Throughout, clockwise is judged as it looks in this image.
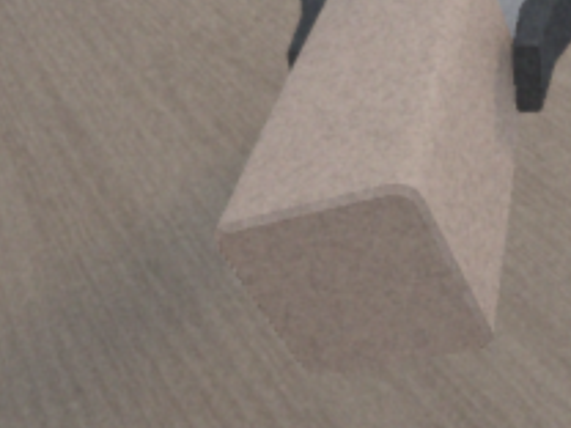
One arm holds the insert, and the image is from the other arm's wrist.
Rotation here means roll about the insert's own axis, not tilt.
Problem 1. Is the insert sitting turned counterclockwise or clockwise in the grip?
counterclockwise
